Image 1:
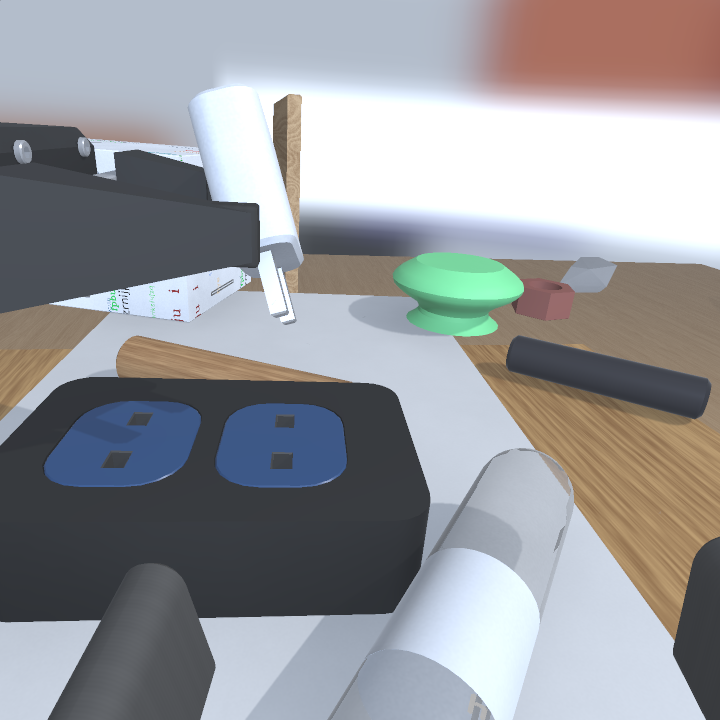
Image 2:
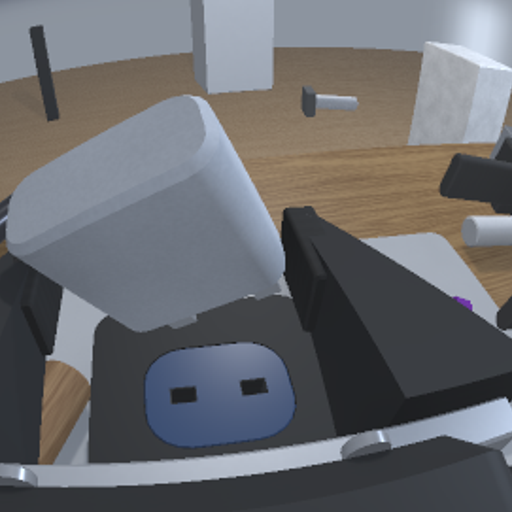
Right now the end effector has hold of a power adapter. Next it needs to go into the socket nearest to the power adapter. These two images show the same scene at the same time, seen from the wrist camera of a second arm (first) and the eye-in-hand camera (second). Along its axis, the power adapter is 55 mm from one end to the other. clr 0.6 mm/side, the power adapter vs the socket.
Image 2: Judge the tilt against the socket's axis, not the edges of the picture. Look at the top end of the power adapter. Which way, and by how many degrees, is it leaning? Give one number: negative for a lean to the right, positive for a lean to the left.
+21°
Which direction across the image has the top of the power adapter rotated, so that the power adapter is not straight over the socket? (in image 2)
Left
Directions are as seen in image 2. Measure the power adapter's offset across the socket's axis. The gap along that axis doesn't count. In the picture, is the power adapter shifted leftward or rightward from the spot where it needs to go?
It's shifted rightward.
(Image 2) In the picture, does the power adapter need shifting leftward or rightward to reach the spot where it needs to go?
It needs shifting leftward.
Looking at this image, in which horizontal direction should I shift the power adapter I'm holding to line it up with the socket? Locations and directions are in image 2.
To the left.
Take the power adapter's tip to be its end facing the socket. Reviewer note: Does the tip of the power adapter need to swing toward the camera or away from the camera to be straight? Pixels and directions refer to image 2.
The tip needs to swing 22° toward the camera.
